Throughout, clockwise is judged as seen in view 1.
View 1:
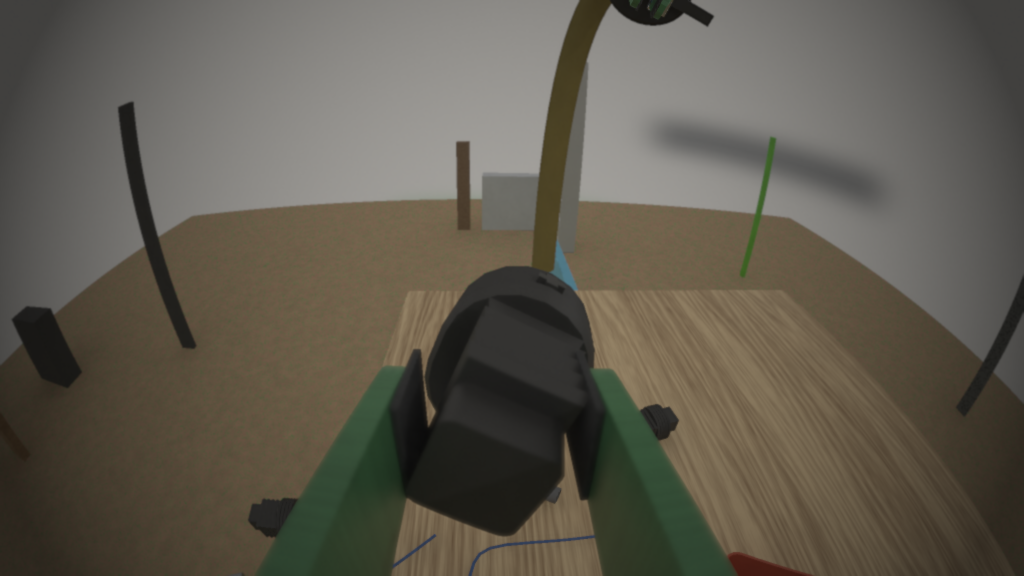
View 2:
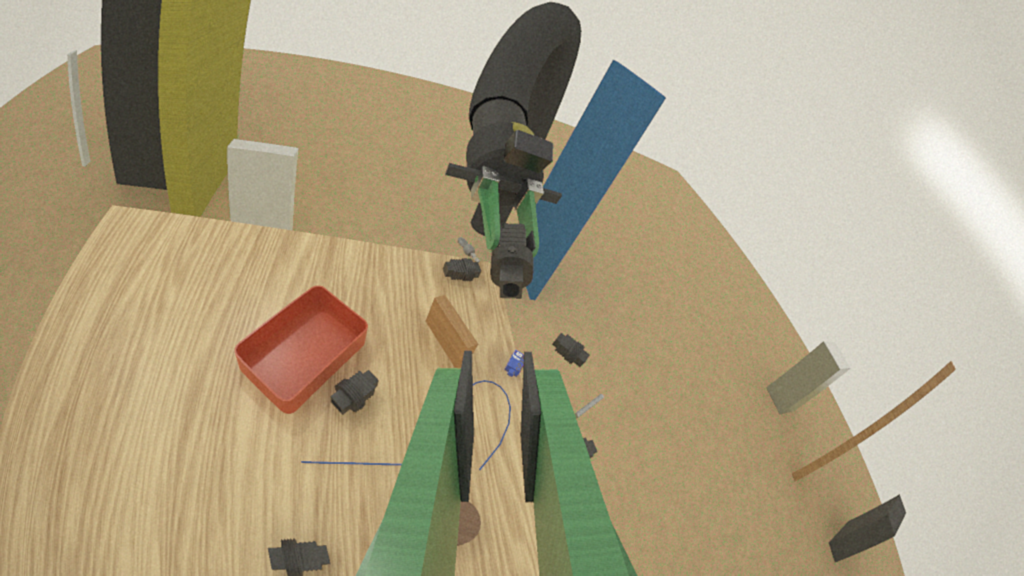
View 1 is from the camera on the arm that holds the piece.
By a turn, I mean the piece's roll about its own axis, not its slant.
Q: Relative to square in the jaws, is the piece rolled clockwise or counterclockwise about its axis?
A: Clockwise
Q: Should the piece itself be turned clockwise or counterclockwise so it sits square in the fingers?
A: Counterclockwise
